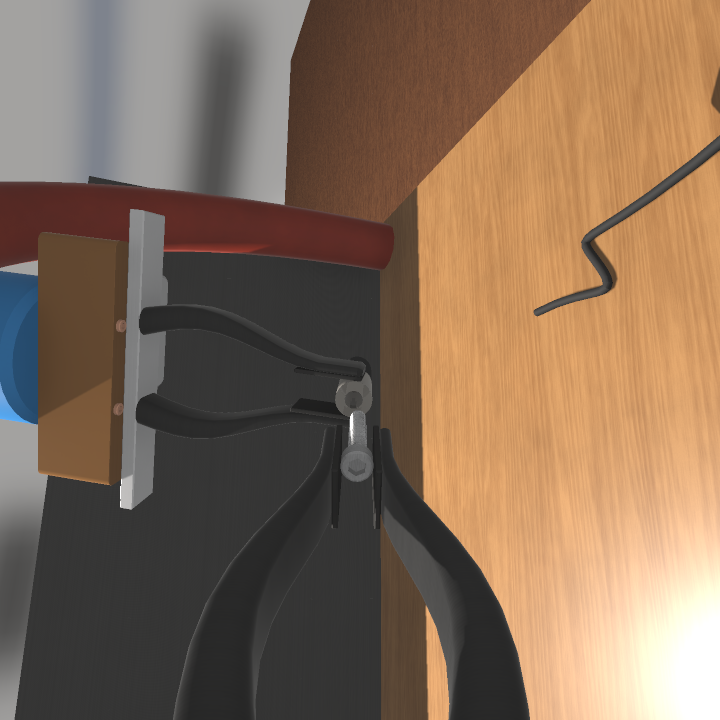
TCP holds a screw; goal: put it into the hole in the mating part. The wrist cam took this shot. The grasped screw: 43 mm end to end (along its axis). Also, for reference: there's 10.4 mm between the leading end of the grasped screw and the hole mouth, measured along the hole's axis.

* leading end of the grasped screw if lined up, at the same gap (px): (352,407)
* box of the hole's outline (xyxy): [344, 391, 362, 408]
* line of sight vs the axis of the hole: 14.7°
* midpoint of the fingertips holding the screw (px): (357,450)
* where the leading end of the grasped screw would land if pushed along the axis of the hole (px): (358,409)
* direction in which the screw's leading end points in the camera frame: [0.00, -0.21, 0.98]
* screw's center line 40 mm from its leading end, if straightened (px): (355,458)
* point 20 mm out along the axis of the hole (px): (352,414)
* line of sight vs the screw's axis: 18.7°
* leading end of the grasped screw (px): (357,417)
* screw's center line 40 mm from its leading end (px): (357,462)
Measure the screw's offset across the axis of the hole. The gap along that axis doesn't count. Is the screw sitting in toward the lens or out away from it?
out
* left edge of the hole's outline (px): (344,399)
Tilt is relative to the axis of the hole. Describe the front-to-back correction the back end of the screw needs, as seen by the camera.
Leaning toward the camera
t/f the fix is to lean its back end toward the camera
true
